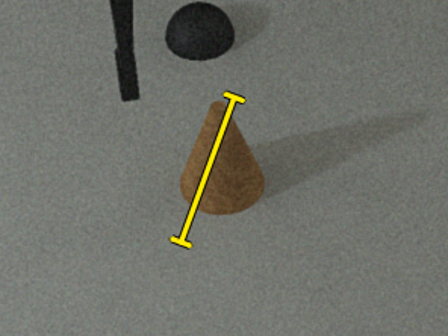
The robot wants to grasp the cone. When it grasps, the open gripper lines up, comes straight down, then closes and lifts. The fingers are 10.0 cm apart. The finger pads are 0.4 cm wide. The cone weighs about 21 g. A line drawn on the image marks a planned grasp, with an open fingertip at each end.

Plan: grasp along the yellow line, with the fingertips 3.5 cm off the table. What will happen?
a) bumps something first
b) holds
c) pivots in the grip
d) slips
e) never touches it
b
